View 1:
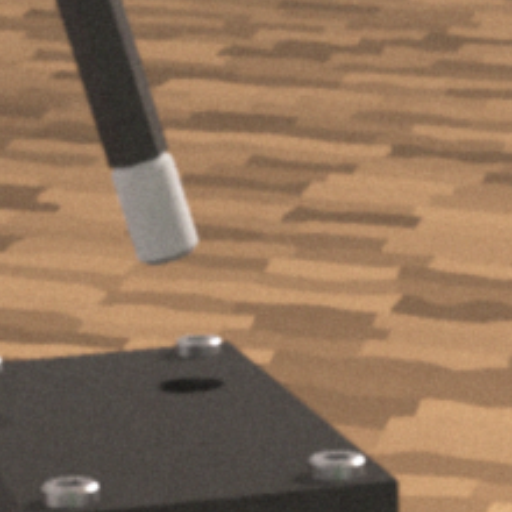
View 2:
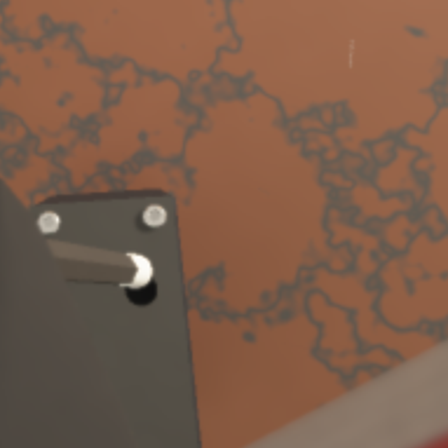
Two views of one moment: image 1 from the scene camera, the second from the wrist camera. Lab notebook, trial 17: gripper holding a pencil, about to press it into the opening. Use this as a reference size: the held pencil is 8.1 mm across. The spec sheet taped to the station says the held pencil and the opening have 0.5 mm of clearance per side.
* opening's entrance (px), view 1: (189, 385)
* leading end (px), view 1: (170, 256)
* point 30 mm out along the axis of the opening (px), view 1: (178, 153)
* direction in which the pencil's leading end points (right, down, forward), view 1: [0.29, 0.93, 0.25]
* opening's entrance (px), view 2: (141, 289)
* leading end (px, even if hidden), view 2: (136, 271)
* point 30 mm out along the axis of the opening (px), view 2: (142, 284)
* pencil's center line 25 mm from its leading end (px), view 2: (110, 267)
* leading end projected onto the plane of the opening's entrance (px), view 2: (136, 274)
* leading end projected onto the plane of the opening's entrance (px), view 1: (175, 379)

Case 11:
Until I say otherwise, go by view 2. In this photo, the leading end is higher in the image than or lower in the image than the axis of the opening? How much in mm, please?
4.0 mm higher

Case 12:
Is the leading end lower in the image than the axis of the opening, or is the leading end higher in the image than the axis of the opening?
higher

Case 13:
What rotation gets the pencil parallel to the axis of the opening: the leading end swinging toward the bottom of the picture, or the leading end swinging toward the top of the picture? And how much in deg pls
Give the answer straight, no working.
1° down

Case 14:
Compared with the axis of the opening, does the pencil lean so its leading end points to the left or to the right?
right

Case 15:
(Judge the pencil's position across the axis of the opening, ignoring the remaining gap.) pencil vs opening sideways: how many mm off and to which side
1.1 mm, left

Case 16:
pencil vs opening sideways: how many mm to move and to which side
1.1 mm, right
